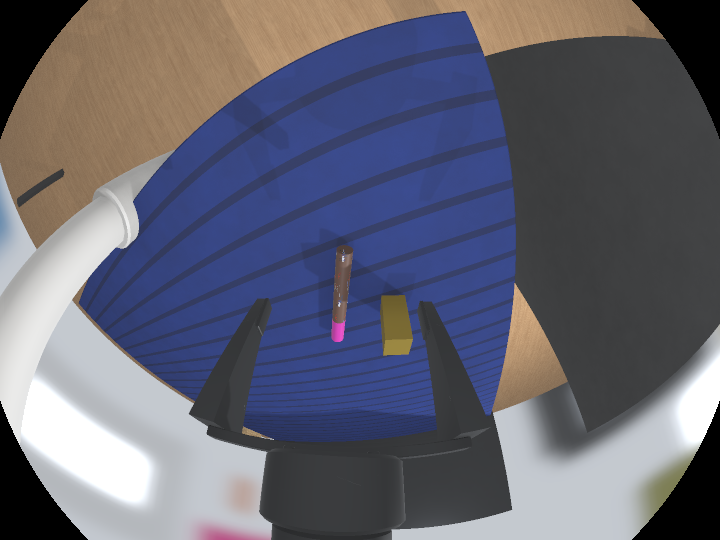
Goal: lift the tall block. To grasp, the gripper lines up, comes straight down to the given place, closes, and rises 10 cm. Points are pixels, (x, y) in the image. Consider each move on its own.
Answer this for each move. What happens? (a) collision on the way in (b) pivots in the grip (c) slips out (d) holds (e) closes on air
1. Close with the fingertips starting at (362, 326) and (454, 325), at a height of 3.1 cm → d
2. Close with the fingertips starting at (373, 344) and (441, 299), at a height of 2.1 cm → c
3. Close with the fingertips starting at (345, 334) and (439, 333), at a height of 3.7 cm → d
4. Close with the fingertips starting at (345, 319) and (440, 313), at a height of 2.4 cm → d
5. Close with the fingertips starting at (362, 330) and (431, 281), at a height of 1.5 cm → d
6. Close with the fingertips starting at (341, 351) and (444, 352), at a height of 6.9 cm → e
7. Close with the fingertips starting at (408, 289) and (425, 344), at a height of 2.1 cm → c
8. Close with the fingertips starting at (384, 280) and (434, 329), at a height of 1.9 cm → c
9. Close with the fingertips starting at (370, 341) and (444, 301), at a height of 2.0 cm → c
